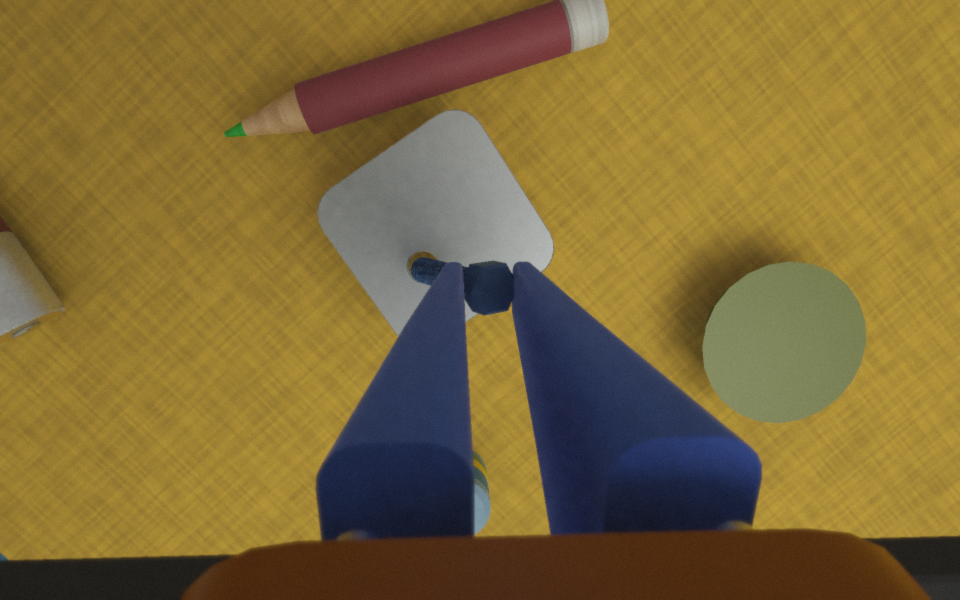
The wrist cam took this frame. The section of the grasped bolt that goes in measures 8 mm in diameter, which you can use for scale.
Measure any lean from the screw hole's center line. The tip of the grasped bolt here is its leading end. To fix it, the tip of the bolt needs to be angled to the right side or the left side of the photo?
It needs to be angled to the right side.

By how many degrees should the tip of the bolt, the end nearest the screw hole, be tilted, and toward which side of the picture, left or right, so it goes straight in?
30° to the right

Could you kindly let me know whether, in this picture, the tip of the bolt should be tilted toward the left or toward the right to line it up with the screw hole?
The tip should be tilted toward the right.
